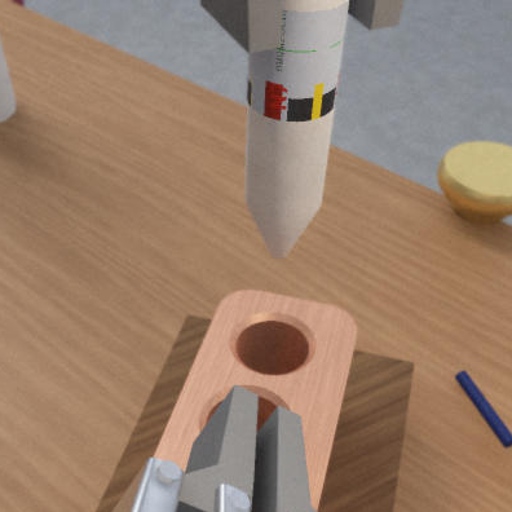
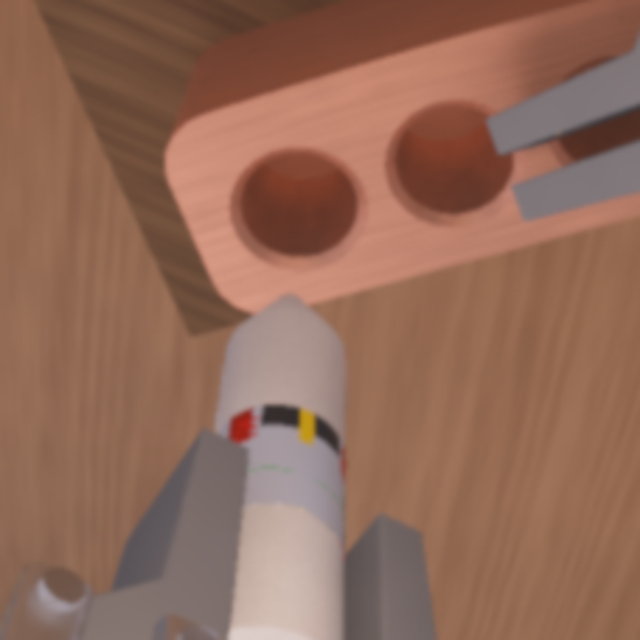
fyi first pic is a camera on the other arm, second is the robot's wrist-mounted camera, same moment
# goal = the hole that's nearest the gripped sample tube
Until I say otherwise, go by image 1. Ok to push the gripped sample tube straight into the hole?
Yes. It's lined up and straight, so slide it straight in.
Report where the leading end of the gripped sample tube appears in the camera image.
(278, 252)
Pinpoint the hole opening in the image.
(272, 342)
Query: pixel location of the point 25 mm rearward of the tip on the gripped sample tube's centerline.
(285, 172)
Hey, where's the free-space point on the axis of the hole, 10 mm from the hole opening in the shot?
(274, 320)
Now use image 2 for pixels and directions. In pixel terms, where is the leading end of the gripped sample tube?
(289, 305)
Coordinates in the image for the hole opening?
(298, 210)
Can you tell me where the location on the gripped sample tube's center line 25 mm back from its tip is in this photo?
(283, 386)
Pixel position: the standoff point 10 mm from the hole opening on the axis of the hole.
(296, 233)
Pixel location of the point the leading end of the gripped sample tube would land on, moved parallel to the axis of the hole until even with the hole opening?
(297, 213)
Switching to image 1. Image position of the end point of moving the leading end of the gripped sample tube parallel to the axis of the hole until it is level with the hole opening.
(271, 341)
